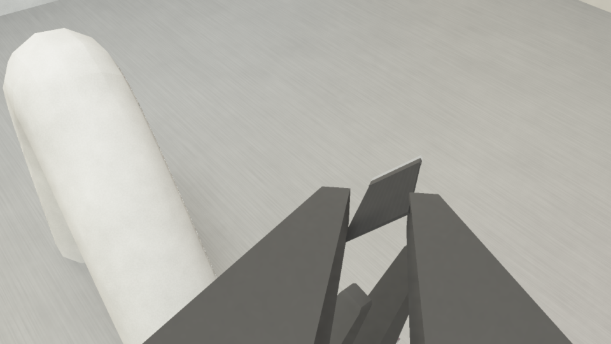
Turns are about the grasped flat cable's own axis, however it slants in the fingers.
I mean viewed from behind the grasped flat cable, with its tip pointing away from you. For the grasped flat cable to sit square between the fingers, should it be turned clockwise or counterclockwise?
Clockwise
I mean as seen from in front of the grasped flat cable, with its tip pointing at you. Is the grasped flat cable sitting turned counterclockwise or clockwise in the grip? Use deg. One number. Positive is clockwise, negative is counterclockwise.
31
